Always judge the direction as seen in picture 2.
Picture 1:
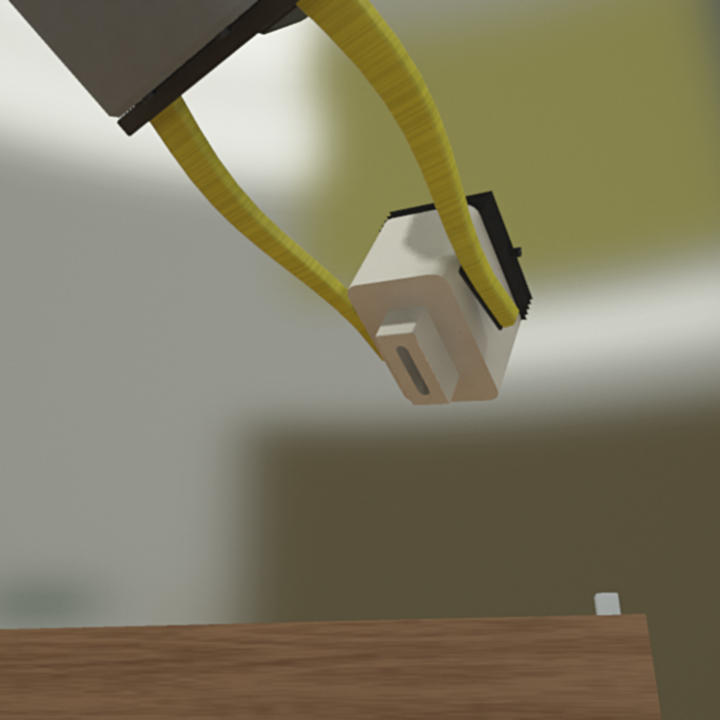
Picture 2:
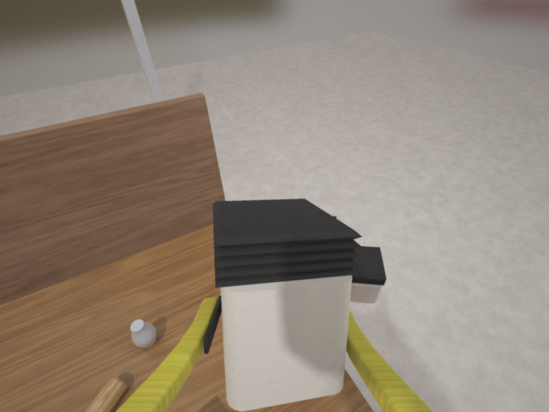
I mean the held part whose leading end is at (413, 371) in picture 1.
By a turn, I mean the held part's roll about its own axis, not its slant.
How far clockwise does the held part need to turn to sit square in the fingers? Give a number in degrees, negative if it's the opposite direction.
12
